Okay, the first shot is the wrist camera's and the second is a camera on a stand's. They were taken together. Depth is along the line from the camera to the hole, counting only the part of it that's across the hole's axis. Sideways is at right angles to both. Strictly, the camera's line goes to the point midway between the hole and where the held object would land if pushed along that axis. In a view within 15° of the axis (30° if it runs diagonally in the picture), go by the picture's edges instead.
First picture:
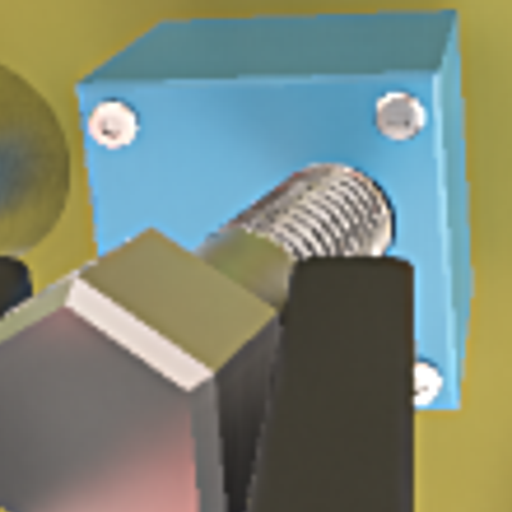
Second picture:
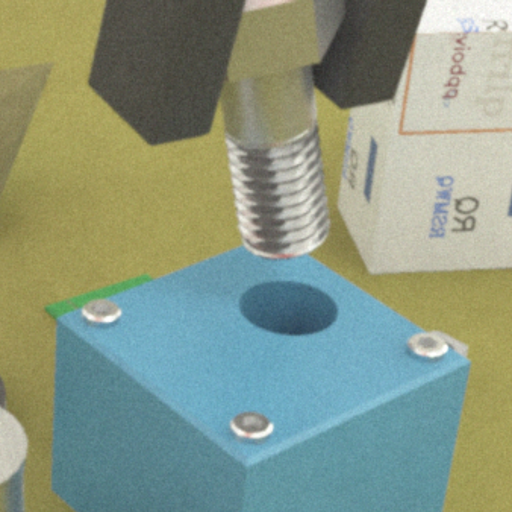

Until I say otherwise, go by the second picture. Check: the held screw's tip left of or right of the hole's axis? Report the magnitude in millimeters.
Left, 2.0 mm

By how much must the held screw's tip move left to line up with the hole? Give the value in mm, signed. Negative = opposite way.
-2.0

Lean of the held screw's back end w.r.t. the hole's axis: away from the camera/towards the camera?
Towards

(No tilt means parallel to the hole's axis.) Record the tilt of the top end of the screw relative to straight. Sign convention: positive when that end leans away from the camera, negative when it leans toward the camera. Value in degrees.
-8°

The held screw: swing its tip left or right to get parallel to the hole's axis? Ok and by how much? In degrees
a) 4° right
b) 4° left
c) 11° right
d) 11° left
d

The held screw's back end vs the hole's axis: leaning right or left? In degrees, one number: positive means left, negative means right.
11

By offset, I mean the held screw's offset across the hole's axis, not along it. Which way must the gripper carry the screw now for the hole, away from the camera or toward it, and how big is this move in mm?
Toward the camera, 5.6 mm.

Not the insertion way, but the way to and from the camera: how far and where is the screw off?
5.6 mm too far from the camera
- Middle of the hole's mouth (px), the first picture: [334, 223]
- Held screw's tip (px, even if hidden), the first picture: [335, 219]
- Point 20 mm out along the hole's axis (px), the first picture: [306, 288]
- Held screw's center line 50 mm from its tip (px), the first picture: [111, 417]
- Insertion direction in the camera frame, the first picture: [0.10, -0.21, 0.97]
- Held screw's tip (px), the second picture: [285, 233]
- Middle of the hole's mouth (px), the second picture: [288, 307]
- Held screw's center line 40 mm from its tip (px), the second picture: [259, 38]
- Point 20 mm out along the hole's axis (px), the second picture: [300, 209]
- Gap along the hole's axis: 11.5 mm
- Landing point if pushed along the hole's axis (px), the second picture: [278, 289]
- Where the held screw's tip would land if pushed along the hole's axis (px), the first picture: [349, 186]
